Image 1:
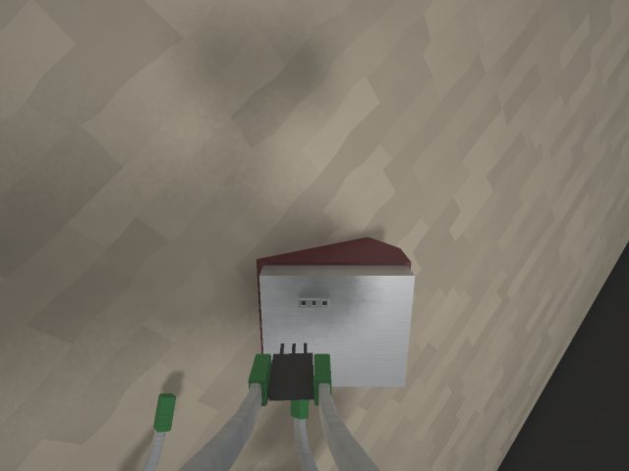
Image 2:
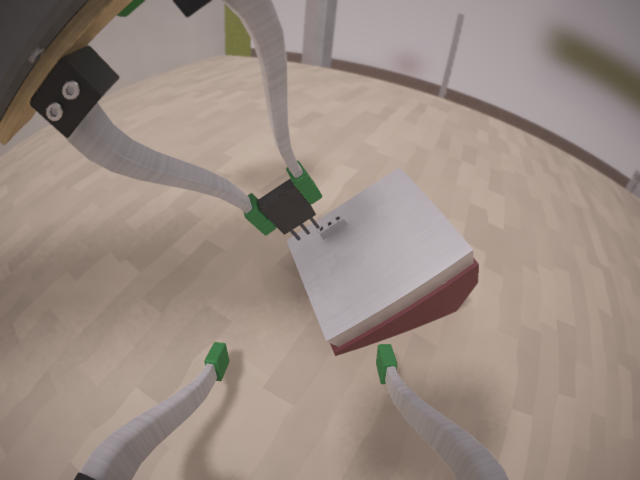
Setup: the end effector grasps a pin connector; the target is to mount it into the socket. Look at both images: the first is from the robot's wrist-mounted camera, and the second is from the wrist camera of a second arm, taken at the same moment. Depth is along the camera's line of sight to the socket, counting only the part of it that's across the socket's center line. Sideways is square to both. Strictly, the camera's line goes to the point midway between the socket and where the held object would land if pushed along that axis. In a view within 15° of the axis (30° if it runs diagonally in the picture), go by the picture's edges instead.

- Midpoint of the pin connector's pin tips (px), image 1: (294, 344)
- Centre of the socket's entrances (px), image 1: (314, 303)
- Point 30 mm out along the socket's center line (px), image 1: (313, 340)
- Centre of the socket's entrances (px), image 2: (329, 223)
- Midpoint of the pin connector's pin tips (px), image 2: (308, 233)
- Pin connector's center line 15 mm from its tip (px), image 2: (292, 214)
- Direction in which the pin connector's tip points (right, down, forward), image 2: [0.41, 0.51, 0.76]
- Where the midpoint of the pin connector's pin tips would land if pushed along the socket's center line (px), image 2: (323, 249)
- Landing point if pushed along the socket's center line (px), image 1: (296, 325)

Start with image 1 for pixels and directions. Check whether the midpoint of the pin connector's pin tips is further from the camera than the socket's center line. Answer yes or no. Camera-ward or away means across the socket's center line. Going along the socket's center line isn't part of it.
Yes

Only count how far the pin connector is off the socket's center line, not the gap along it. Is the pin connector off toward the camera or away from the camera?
away from the camera

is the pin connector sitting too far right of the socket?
no

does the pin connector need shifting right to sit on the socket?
yes

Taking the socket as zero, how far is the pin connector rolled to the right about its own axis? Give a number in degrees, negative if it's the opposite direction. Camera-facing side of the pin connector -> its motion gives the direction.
-1
